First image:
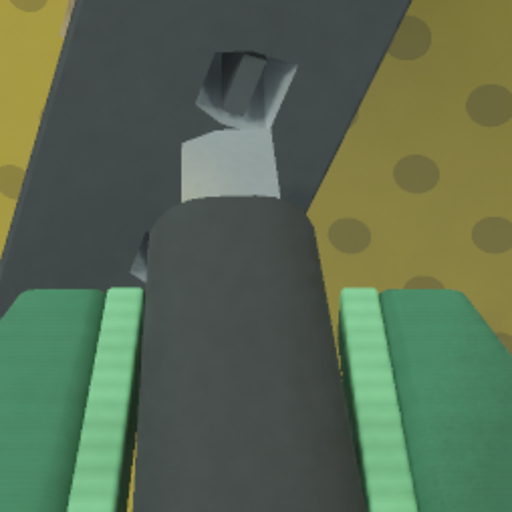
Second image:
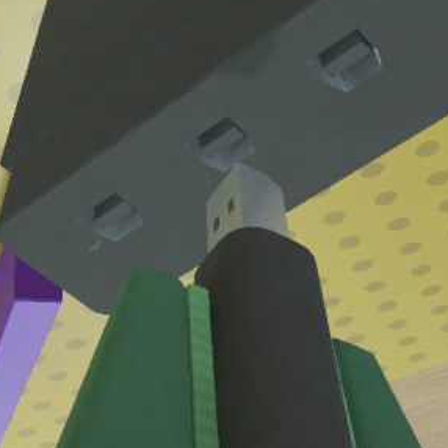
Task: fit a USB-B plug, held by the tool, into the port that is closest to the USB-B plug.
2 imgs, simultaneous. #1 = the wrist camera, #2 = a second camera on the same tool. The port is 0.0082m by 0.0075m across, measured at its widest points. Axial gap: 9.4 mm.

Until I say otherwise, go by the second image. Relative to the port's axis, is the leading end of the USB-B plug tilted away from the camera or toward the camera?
away

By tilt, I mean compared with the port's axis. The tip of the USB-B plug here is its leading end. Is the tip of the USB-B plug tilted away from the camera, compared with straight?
Yes

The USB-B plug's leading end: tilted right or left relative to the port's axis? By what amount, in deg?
right, 1°

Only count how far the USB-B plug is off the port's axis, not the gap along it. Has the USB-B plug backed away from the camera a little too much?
No

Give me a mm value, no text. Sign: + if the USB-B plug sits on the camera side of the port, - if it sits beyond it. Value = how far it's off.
1

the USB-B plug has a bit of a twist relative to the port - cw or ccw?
ccw

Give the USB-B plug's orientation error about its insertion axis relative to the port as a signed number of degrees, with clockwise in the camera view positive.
-20°
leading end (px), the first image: (226,167)
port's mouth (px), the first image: (243,90)
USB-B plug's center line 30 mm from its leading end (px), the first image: (245,478)
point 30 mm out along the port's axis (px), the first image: (250,326)
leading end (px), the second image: (246,192)
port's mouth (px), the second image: (222,146)
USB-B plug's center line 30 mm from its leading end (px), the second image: (270,435)
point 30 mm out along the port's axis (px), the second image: (242,349)
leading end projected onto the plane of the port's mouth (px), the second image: (239,141)
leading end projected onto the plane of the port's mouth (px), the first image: (226,109)
